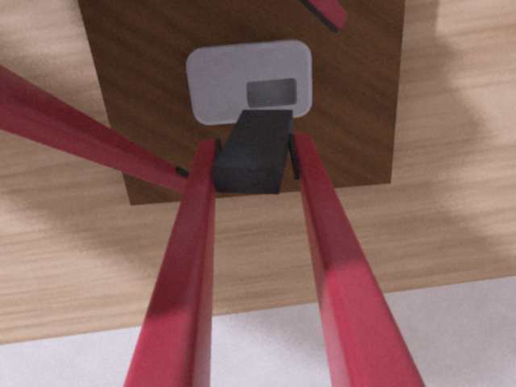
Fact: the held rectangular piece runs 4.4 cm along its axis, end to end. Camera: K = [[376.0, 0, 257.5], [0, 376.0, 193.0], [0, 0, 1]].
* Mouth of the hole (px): [271, 93]
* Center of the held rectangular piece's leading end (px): [267, 120]
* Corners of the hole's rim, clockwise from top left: [245, 82], [296, 77], [297, 104], [248, 108]
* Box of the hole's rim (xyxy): [245, 77, 297, 108]
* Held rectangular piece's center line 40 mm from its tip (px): [247, 174]
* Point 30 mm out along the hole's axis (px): [276, 109]
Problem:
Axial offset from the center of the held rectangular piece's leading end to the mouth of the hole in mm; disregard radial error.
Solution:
Unclear when looking along the axis: probably 19 to 37 mm. A side view would settle it.
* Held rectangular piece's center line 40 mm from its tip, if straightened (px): [275, 157]
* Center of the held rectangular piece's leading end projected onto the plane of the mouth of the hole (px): [264, 105]
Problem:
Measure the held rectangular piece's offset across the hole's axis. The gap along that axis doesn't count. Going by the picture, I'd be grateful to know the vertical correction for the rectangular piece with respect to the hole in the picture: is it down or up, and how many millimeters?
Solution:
Up, 5.3 mm
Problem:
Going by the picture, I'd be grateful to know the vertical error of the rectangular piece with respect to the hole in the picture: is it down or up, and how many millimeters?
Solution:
Down, 5.3 mm
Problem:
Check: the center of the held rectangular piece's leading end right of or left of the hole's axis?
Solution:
Left
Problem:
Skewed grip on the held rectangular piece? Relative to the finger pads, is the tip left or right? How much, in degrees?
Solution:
Right, 12 degrees
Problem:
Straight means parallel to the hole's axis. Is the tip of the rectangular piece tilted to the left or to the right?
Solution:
The tip is tilted to the right.
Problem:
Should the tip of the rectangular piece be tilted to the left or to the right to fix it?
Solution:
The tip should be tilted to the left.
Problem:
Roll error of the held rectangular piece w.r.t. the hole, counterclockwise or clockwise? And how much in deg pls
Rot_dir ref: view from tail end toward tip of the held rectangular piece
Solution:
Clockwise, 1 degree
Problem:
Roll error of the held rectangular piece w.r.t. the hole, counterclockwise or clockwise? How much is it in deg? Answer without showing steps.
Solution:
Clockwise, 1 degree
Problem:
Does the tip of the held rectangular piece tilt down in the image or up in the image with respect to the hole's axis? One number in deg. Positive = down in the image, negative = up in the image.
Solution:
-8
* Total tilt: 14 degrees
